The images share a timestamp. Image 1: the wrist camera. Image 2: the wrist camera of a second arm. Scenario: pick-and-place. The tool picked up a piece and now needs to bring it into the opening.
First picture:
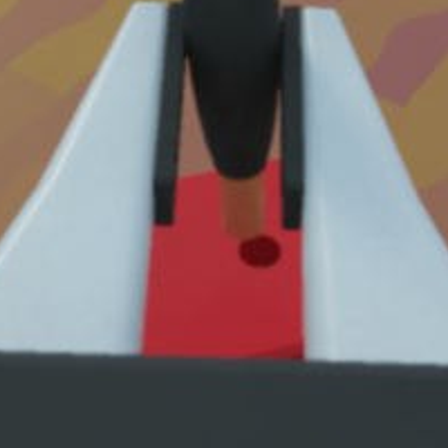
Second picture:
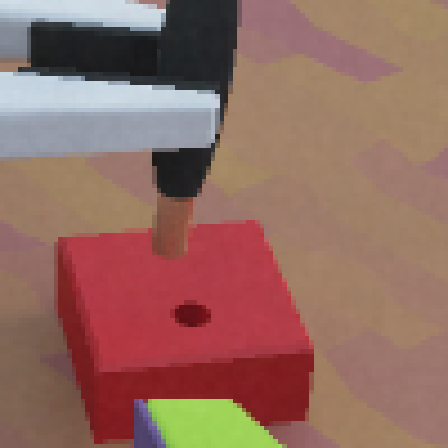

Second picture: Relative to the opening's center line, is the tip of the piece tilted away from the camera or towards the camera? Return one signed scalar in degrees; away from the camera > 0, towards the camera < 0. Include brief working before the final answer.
Tip at [168, 249]
30 mm back along its center line: [199, 36]
If it were straight, that would be at [179, 43]
The difference has a component of 8.8 px away from the camera
At about 4.25 px/mm, that's 8.8 / 4.25 = 2.1 mm
Its back end leans asin(2.1 / 30) = 4° that way, so its tip points towards the camera
Answer: -4
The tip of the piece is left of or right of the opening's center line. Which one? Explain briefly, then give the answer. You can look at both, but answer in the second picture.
Tip at [168, 249], opening at [191, 314]
Gap along the axis ≈ 8.3 mm
Pushed straight in, it lands at [166, 302]
Its miss has a component of 26.3 px left
Scale that way ≈ 7.85 px/mm
Offset = 26.3 / 7.85 = 3.4 mm
Answer: left
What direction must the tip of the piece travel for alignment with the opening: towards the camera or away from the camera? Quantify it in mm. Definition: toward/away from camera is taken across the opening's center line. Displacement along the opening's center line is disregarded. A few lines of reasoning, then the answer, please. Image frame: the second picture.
The second picture: tip at [168, 249], opening at [191, 314]
The first picture: tip at [243, 225], opening at [260, 251]
Let g be the gap along the axis, d the offset away from the second picture's camera, and s the offset to the right in the second picture
s ≈ -3.3 mm
In the second picture it looks 7.9 mm out along the axis: 0.79 g + 0.61 d = 7.9
In the first picture it looks -1.9 mm across the axis (right is positive): -1.0 d - 0.09 s = -1.9
Solving: g = 8.3 mm, d = 2.2 mm
Answer: towards, 2.2 mm
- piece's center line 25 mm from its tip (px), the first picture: [233, 39]
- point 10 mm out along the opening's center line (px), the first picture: [263, 191]
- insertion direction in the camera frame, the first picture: [-0.04, 0.77, 0.64]
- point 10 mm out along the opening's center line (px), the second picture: [195, 250]
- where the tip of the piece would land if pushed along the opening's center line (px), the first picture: [241, 274]
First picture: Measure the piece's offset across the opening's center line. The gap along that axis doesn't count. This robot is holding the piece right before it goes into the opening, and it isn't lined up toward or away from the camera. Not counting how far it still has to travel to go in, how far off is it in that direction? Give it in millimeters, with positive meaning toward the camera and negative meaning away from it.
+3.5 mm
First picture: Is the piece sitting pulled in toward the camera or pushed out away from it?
Pulled in toward the camera, 3.5 mm.
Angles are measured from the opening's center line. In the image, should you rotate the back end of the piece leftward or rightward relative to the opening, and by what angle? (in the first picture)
Rightward, 4°
